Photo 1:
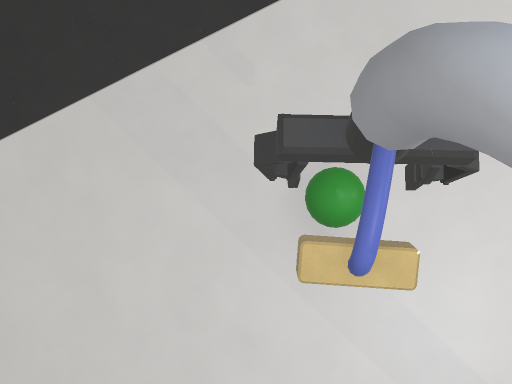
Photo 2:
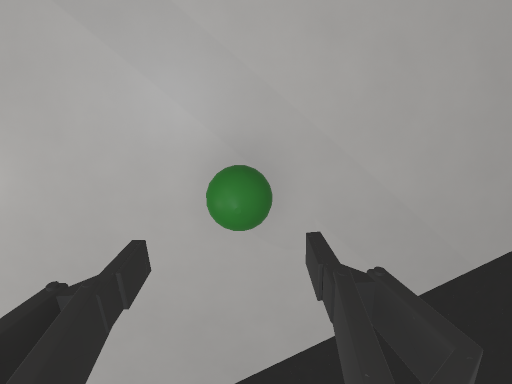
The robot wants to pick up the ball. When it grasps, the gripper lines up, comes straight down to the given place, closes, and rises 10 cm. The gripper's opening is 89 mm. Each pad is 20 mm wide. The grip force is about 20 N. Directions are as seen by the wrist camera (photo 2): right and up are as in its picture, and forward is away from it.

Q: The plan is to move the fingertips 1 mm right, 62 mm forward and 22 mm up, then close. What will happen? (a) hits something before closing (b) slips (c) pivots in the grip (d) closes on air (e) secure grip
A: b

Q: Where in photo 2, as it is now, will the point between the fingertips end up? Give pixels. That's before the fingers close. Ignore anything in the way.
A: (237, 206)
